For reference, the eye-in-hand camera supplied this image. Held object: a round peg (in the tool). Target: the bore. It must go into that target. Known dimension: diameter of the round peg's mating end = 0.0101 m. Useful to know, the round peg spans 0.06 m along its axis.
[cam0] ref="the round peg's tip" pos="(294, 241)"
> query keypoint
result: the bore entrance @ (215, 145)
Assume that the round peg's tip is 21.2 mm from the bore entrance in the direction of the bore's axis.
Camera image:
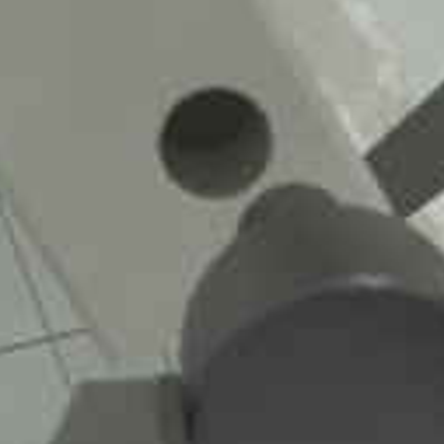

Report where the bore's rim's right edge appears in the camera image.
(272, 145)
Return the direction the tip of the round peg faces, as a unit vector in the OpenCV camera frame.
[0.02, -0.29, 0.96]
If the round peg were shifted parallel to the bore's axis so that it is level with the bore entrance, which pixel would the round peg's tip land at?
(275, 197)
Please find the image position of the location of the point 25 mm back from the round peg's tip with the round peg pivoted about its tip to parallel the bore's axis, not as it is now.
(322, 308)
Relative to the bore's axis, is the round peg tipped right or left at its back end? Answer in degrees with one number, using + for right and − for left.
-1.1
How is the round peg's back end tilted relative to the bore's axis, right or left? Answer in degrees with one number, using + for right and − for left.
-1.1
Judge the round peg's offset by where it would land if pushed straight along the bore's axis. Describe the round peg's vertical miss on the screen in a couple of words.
Too far down
